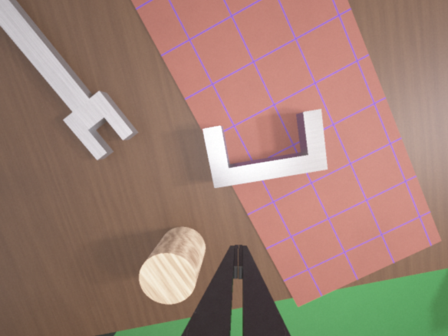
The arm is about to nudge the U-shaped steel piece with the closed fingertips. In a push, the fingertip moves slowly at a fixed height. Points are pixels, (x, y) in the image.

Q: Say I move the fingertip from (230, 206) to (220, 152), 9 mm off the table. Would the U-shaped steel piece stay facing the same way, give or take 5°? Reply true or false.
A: false
